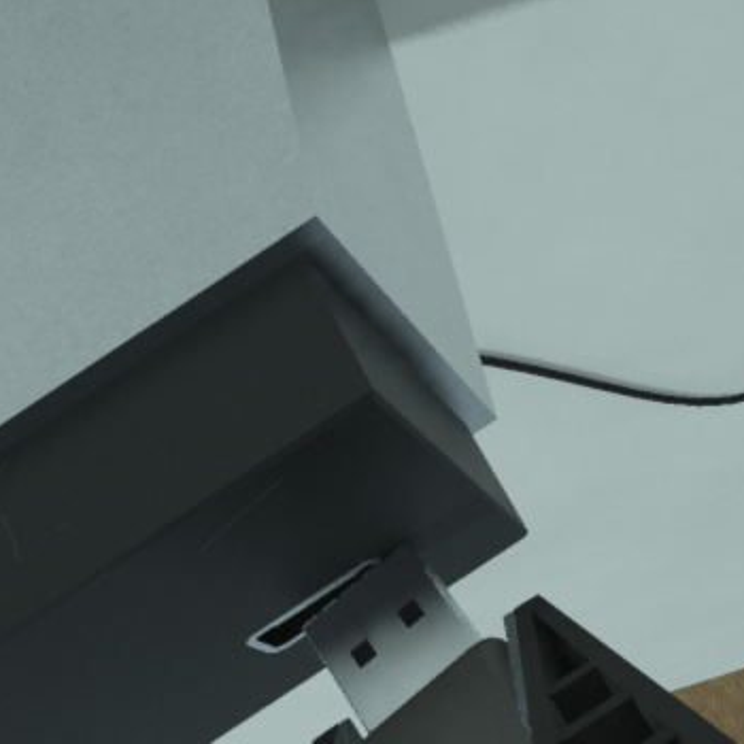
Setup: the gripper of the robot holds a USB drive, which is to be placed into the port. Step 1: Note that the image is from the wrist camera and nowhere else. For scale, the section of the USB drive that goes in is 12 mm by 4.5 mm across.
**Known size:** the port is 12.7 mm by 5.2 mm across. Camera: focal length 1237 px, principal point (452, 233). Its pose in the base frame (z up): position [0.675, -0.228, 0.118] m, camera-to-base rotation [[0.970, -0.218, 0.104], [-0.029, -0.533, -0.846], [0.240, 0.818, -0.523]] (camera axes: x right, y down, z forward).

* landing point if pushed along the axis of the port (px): (357, 579)
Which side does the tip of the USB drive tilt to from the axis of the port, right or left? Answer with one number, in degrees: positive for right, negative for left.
-8
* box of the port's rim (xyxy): [253, 562, 390, 648]
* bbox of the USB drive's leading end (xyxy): [300, 539, 420, 636]
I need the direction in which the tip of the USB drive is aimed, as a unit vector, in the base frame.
[-0.36, -0.11, -0.93]
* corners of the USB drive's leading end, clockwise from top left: (300, 626), (405, 539), (420, 551), (319, 636)
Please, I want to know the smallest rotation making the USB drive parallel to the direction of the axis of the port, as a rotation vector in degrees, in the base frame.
[2, -8, 0]
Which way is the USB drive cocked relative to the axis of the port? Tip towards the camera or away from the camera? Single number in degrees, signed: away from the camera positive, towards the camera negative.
+2
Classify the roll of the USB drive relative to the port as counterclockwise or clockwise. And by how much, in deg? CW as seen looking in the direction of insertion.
clockwise, 2°
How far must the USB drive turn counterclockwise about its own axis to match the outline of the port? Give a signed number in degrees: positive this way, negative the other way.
+2
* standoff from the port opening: 1.0 mm
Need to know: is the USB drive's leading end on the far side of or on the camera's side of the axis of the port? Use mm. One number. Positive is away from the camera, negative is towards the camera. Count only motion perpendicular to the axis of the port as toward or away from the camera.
-1.9
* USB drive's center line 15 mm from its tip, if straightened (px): (435, 742)
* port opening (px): (323, 606)
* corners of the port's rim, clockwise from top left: (253, 639), (370, 562), (390, 574), (278, 648)
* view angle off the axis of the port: 69°
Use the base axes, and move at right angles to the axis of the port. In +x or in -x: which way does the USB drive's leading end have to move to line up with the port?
-x
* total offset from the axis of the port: 4.2 mm
